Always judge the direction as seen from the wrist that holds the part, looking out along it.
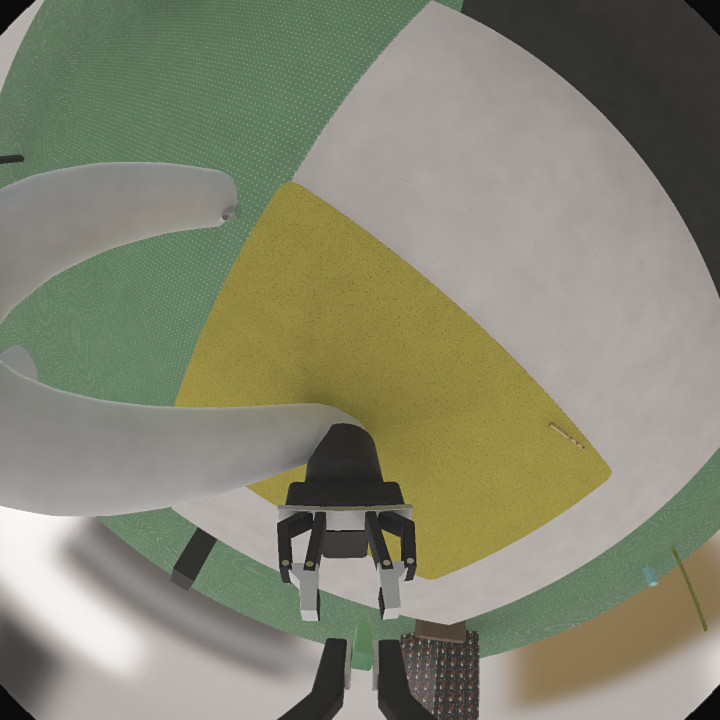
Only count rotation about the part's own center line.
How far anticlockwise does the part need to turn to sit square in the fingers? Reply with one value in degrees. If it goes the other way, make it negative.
9

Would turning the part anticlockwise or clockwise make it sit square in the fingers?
Anticlockwise
